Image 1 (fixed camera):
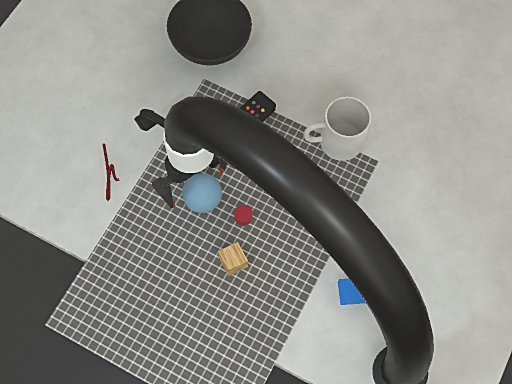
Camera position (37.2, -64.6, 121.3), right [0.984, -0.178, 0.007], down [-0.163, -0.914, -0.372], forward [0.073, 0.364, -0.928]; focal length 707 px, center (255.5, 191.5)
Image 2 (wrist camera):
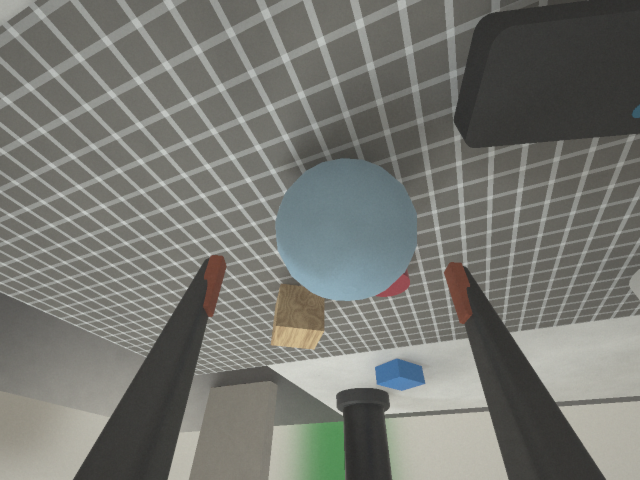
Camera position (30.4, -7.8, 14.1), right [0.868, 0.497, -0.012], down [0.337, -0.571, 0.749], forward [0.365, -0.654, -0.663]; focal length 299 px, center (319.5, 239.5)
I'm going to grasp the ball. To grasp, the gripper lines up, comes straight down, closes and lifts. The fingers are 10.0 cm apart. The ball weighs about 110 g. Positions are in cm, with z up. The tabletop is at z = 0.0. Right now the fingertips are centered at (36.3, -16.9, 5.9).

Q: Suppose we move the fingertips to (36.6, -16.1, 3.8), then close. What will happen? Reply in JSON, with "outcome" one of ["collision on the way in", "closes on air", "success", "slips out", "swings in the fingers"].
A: {"outcome": "success"}

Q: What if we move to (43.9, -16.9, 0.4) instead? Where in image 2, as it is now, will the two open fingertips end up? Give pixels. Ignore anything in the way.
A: (355, 230) and (504, 235)

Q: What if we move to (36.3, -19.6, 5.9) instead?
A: (210, 288) and (405, 293)

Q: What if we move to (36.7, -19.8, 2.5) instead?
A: (229, 243) and (397, 248)

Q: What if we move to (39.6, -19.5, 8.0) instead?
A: (265, 341) and (463, 346)
